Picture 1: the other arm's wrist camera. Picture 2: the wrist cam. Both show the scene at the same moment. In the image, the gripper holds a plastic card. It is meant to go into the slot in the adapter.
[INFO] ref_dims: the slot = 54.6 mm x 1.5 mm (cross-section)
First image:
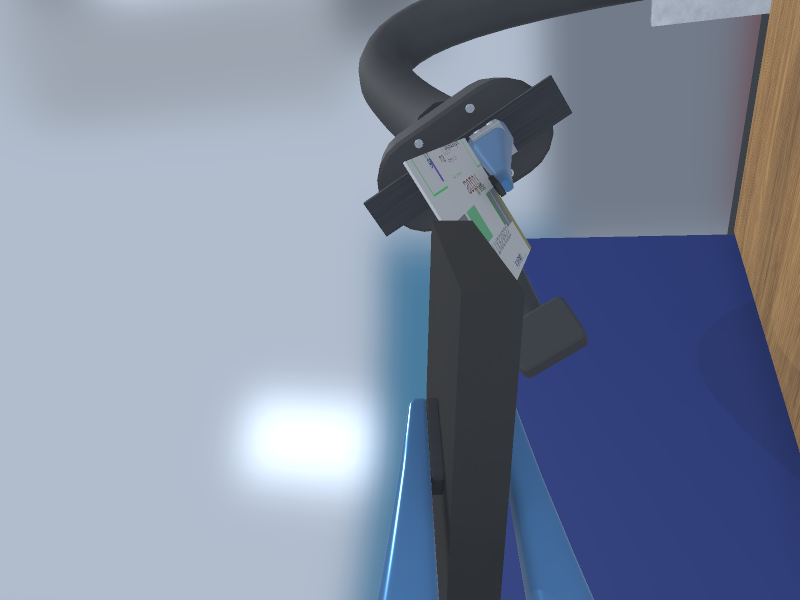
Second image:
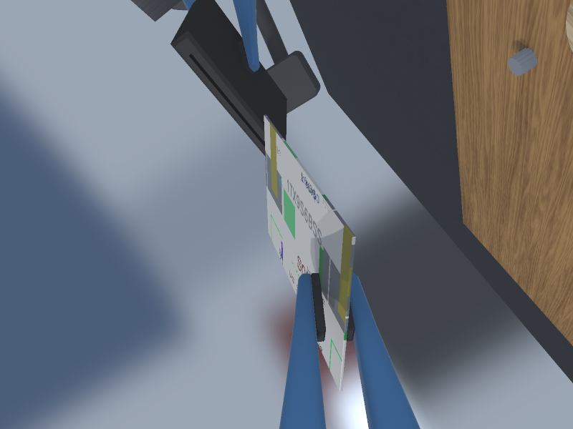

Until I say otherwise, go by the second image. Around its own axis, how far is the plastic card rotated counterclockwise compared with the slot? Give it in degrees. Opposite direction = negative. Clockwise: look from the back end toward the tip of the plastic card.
-35
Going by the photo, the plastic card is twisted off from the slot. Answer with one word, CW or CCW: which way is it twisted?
CW
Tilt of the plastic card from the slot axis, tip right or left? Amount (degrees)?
Left, 14°
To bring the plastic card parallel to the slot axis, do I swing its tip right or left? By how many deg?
Right, 14°
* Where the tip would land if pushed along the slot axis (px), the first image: (467, 270)
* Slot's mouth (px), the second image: (231, 104)
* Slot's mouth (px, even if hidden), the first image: (444, 355)
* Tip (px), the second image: (267, 177)
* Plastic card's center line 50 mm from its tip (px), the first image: (482, 209)
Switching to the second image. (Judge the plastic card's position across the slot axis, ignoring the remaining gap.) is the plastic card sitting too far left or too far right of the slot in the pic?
too far right
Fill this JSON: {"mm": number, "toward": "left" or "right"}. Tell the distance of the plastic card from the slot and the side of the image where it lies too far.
{"mm": 19.4, "toward": "right"}
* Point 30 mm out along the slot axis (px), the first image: (434, 316)
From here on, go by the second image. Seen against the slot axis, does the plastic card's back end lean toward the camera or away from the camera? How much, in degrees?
Toward, 12°
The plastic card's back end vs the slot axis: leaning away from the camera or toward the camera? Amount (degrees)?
Toward, 12°
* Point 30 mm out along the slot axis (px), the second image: (223, 140)
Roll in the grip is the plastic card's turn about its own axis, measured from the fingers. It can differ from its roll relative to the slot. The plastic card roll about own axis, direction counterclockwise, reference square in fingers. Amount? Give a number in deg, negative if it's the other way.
1
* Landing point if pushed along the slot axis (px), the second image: (270, 136)
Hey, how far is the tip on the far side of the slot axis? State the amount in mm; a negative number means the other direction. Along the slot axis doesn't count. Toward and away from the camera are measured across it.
12.9
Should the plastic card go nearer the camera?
Yes
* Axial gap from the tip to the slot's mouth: 32.9 mm
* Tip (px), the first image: (452, 240)
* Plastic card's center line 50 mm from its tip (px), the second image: (303, 245)
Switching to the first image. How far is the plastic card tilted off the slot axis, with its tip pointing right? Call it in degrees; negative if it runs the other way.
-18
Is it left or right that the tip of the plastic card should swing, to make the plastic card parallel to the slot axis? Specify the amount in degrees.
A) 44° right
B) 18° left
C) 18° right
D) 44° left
C
